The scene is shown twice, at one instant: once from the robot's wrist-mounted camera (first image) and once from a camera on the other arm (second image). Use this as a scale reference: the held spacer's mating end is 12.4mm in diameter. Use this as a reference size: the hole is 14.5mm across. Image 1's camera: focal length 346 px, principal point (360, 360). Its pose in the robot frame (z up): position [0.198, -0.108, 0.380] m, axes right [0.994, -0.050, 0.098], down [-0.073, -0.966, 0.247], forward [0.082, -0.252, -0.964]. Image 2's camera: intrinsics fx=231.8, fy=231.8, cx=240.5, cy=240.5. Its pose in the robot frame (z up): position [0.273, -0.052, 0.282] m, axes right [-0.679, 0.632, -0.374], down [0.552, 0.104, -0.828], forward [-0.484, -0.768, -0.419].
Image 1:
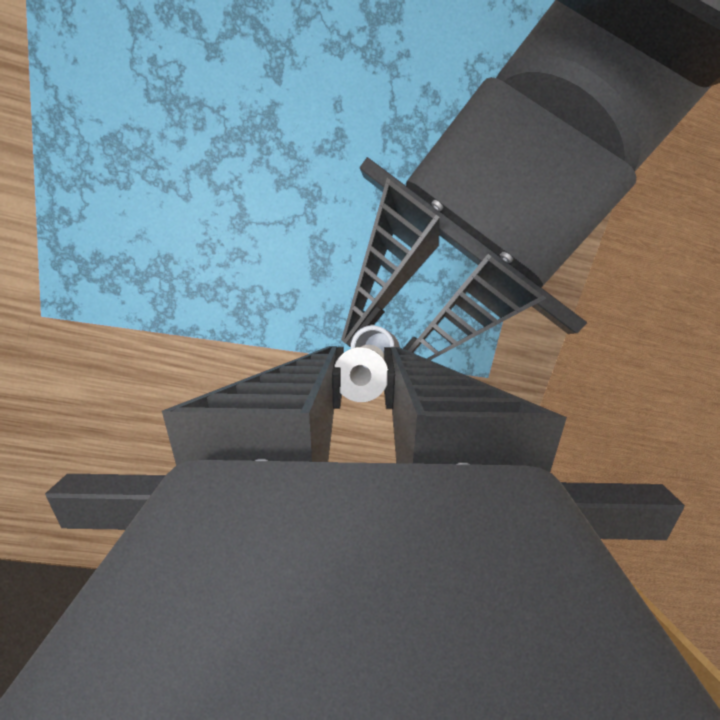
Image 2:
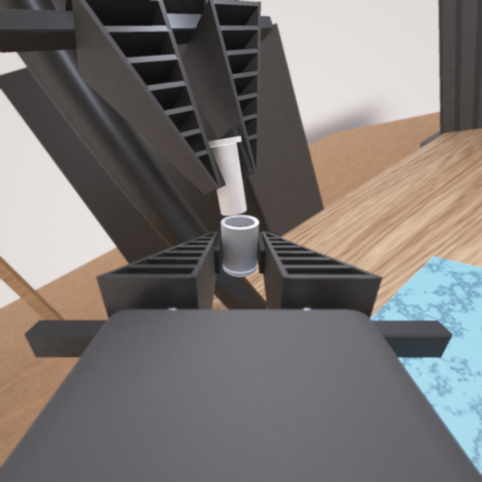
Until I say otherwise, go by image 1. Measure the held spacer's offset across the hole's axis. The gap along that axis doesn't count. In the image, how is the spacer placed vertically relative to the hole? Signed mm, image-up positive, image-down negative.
-5.1 mm
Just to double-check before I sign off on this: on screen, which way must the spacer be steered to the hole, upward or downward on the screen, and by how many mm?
Upward, 5.1 mm
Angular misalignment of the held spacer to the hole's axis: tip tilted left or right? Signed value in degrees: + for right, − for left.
-5.5
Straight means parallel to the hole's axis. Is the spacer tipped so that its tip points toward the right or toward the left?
Its tip points toward the left.
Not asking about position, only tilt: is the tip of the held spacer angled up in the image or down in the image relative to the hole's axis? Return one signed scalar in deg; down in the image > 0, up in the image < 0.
-7.6
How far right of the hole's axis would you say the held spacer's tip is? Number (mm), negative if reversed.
-0.5
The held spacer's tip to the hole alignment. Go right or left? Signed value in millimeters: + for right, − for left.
+0.5
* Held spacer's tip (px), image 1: (369, 360)
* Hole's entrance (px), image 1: (372, 347)
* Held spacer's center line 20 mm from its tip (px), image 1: (364, 368)
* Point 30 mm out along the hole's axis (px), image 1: (356, 345)
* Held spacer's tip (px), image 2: (233, 211)
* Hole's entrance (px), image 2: (239, 221)
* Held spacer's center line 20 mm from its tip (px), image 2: (226, 169)
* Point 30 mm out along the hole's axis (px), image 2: (240, 154)
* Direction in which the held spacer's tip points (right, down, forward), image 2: [0.15, 0.90, 0.40]
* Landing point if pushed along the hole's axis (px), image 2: (234, 218)
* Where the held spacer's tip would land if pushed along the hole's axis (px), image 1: (370, 360)
